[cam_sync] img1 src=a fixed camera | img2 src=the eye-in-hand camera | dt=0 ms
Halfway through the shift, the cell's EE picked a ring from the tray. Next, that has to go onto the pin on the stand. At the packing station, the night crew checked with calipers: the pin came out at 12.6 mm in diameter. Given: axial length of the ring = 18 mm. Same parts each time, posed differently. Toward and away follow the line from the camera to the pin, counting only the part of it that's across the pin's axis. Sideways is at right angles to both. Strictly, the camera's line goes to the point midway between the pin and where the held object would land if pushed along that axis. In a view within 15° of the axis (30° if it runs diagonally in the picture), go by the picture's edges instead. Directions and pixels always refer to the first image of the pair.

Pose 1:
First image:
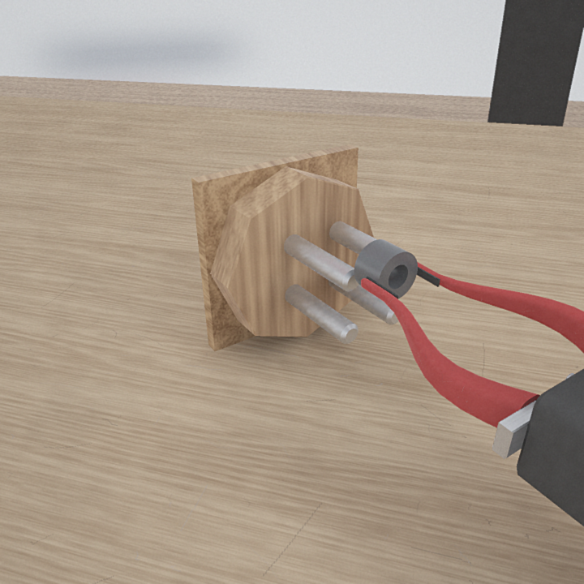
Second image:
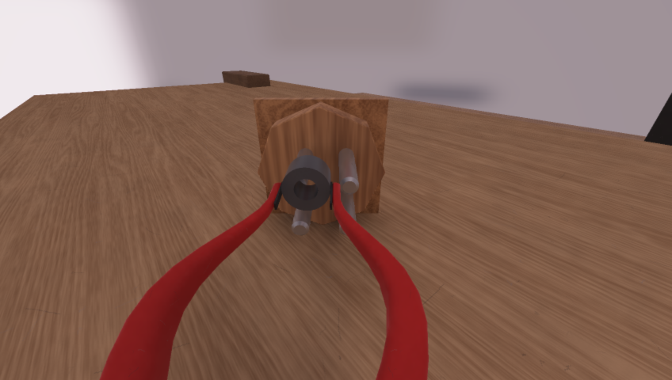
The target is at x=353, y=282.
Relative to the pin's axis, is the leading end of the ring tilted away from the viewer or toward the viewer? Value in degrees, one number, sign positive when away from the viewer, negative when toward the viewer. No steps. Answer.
0
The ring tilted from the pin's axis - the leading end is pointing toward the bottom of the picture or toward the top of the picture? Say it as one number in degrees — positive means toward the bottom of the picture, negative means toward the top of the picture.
0

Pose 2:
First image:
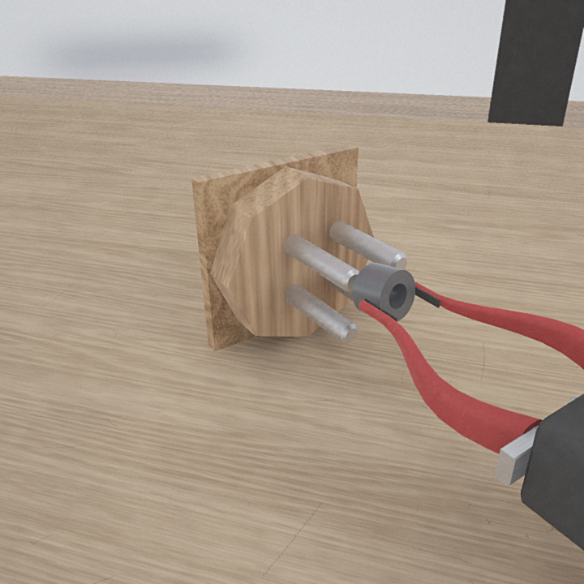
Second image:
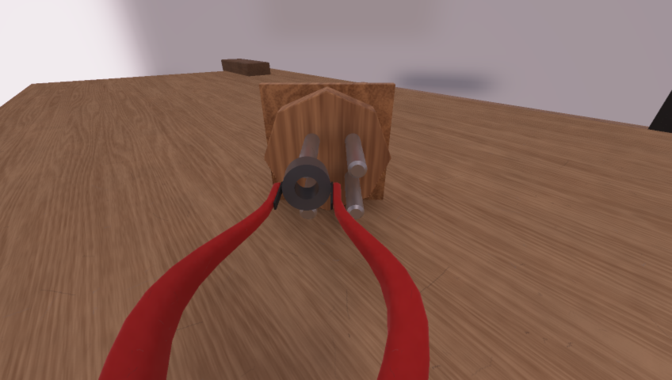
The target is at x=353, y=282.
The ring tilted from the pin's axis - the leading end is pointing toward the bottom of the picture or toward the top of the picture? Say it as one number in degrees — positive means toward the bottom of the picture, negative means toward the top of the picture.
11

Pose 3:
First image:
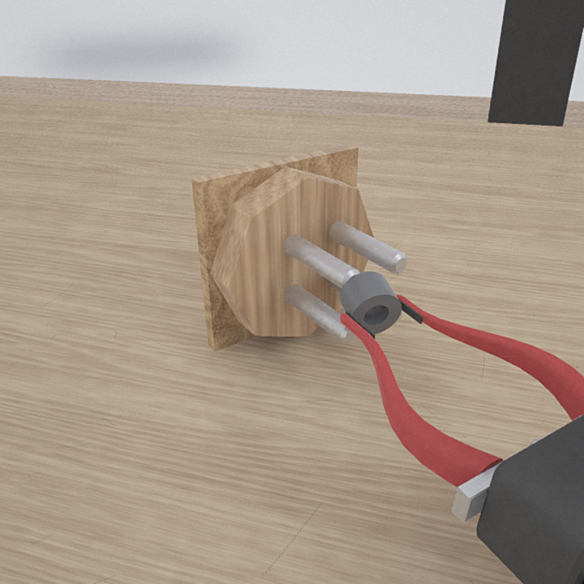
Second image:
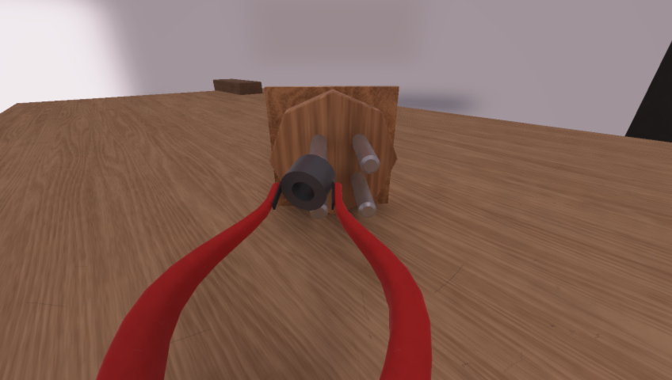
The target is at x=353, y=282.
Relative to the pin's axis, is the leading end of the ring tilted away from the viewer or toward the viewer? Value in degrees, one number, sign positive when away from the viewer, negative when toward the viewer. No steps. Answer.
7
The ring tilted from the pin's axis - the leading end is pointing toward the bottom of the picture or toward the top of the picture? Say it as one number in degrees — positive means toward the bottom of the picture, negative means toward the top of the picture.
-21
